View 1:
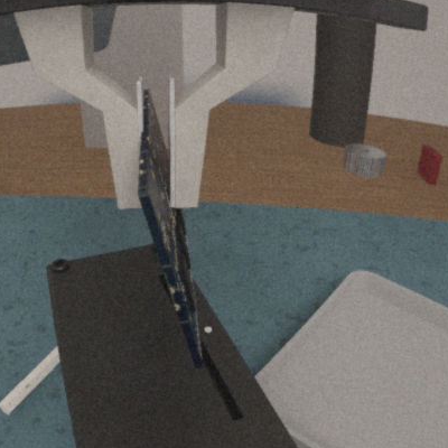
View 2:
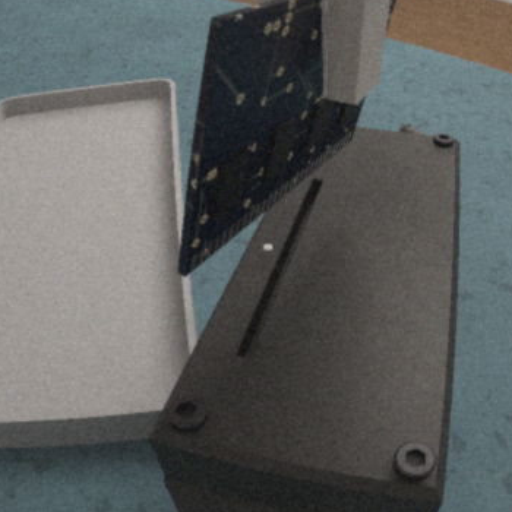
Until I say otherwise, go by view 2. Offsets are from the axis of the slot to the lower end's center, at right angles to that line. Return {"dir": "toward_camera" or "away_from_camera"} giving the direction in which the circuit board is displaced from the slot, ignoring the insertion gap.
{"dir": "toward_camera"}
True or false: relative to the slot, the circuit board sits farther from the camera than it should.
False
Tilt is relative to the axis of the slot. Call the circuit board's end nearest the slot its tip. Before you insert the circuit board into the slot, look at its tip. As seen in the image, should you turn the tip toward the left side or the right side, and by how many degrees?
The right side, 12 degrees
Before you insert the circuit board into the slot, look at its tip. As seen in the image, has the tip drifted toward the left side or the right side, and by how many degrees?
The left side, 12 degrees
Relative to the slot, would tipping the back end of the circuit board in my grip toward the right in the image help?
No
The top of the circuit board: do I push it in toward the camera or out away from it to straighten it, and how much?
Out away from the camera, 4 degrees
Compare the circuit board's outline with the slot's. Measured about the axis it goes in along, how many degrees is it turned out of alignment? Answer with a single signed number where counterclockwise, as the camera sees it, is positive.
-17 degrees
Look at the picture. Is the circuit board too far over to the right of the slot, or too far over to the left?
left
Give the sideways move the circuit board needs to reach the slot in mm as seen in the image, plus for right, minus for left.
+1 mm
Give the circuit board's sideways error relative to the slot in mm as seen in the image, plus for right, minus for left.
-1 mm
